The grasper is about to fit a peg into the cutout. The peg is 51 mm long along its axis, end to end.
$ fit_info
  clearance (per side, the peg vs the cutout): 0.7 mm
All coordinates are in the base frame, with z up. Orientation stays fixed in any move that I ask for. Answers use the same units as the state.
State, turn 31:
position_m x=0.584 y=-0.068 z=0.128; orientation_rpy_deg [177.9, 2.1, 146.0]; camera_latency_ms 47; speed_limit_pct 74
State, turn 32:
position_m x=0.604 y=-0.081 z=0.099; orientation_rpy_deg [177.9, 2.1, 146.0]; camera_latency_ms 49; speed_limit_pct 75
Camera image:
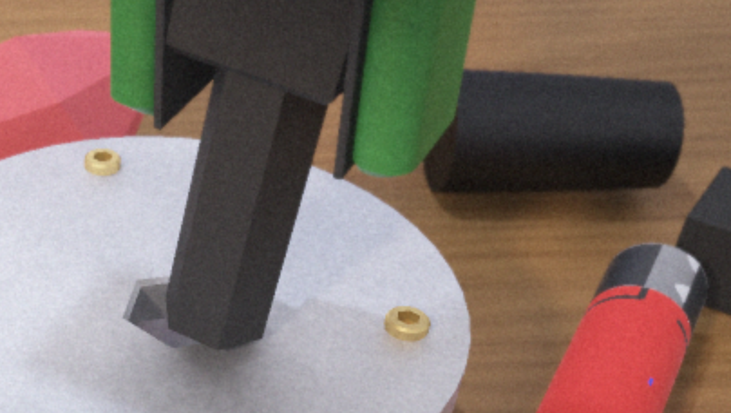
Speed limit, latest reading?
75%
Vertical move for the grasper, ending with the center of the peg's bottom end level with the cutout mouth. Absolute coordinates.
x=0.604 y=-0.081 z=0.098
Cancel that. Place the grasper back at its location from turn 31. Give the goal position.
x=0.584 y=-0.068 z=0.128
